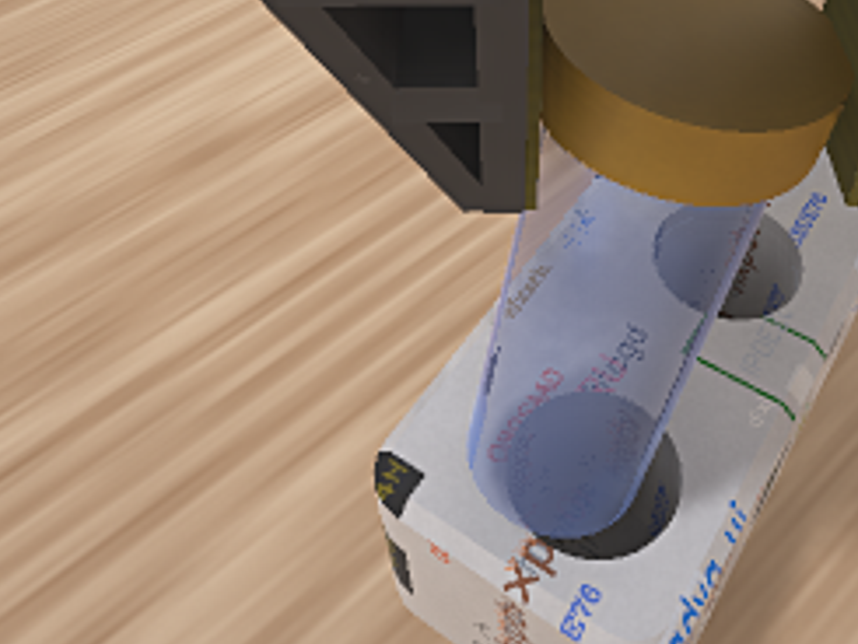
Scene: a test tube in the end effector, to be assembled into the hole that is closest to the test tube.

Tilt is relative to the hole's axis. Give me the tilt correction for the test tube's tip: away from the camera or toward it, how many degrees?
Away from the camera, 5.9°
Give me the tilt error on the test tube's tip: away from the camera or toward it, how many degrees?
Toward the camera, 5.9°
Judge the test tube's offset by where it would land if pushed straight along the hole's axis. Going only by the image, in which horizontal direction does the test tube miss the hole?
Leftward
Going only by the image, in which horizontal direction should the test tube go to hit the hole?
Rightward
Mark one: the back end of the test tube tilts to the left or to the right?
right
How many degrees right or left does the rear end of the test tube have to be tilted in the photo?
8.5° left.
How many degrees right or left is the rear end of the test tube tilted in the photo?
8.5° right.
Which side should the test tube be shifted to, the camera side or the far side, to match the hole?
The far side, 0.7 mm.
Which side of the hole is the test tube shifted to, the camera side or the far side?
The camera side, 0.7 mm.
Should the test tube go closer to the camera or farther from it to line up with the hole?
Farther
